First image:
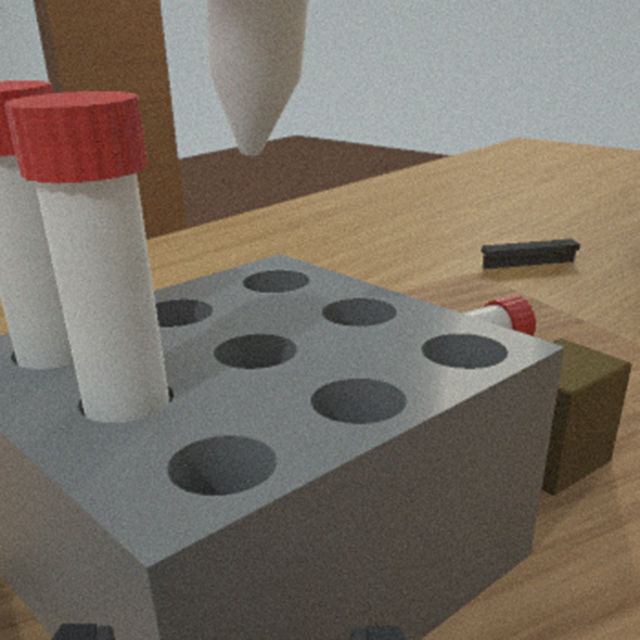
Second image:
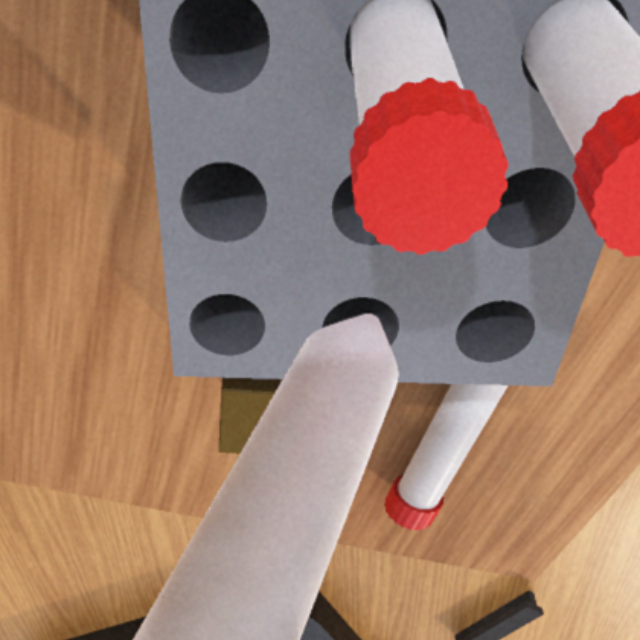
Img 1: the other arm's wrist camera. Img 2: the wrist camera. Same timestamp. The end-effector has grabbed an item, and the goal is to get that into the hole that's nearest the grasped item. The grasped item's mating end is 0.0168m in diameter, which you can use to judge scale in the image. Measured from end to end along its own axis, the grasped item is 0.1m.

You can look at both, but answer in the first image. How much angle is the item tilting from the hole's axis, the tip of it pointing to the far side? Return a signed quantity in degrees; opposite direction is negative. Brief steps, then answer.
If it were straight, the item would be seen about 80° from end-on
It's seen about 63° from end-on
Its back end leans 80 - 63 = 17° to the near side, so its tip points to the far side
So: 17
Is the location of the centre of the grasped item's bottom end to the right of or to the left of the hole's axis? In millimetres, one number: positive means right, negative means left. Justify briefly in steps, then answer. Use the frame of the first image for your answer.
Tip at [250, 150], hole at [255, 350]
Gap along the axis ≈ 43.3 mm
Pushed straight in, it lands at [264, 357]
Its miss has a component of 8.4 px right
Scale that way ≈ 4.48 px/mm
Offset = 8.4 / 4.48 = 1.9 mm
So: 1.9
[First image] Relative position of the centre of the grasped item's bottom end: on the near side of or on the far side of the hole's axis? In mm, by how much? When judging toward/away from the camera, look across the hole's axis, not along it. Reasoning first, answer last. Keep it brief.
The first image: tip at [250, 150], hole at [255, 350]
The second image: tip at [368, 324], hole at [375, 206]
Let g be the gap along the axis, d the offset away from the first image's camera, and s the offset to the right in the first image
s ≈ 1.9 mm
In the first image it looks 37.9 mm out along the axis: 0.91 g + 0.41 d = 37.9
In the second image it looks -3.9 mm across the axis (right is positive): 0.64 d - 0.76 s = -3.9
Solving: g = 43.4 mm, d = -3.8 mm
So: 3.8 mm to the near side
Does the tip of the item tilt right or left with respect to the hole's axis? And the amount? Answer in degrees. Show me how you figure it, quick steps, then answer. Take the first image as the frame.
Tip at [250, 150]
20 mm back along its center line: [255, 39]
If it were straight, that would be at [242, 31]
The difference has a component of 12.2 px right
At about 5.75 px/mm, that's 12.2 / 5.75 = 2.1 mm
Its back end leans asin(2.1 / 20) = 6° that way, so its tip points left
So: 6° left
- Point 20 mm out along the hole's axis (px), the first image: [249, 264]
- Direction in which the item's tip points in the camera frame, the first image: [-0.10, 0.67, 0.74]
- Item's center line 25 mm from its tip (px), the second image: [331, 403]
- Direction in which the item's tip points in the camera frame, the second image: [0.35, -0.61, 0.71]
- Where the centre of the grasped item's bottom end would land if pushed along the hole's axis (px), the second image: [356, 202]
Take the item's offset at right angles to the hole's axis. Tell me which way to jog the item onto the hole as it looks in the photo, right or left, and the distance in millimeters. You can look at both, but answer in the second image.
Right, 3.9 millimeters
